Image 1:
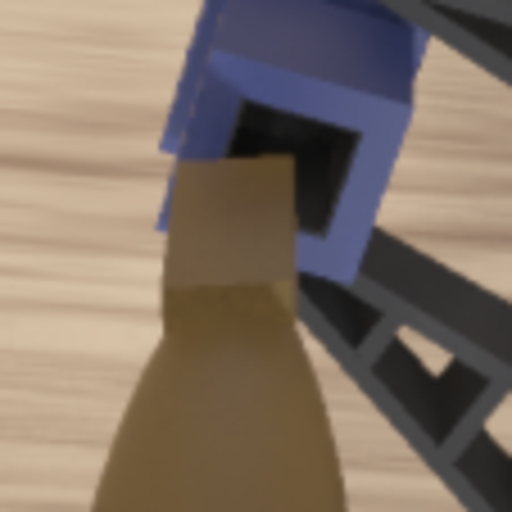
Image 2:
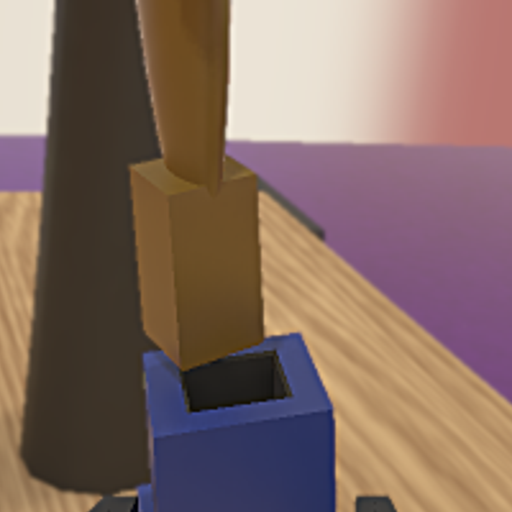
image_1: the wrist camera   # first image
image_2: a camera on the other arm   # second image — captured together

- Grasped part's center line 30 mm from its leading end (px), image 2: (184, 39)
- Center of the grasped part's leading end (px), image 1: (237, 207)

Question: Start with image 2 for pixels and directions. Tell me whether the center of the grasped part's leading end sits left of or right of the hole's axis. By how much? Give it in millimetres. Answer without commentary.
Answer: Left, 2.6 mm

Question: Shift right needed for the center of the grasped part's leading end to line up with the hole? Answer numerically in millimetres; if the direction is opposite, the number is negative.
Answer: 2.6
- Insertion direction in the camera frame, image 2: [0.00, 0.97, 0.22]
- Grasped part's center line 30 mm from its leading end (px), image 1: (221, 458)
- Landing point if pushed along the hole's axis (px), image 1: (241, 186)
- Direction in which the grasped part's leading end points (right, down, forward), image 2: [0.00, 0.96, 0.29]
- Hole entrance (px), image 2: (233, 379)
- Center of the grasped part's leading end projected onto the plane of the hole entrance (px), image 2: (205, 370)

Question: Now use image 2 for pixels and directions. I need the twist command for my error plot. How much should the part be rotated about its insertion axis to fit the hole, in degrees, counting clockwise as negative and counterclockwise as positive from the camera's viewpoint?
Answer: -19°

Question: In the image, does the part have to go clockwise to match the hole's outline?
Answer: Yes.

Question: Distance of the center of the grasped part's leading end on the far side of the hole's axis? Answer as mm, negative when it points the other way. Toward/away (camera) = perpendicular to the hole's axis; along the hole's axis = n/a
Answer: 2.5
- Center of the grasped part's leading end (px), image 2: (203, 338)
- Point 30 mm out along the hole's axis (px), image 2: (220, 74)
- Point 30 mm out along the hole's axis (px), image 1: (251, 390)
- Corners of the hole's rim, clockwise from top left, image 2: (181, 364), (272, 351), (288, 395), (190, 410)

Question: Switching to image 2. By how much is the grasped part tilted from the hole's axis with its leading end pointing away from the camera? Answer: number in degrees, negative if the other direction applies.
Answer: 4
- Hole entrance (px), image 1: (284, 169)
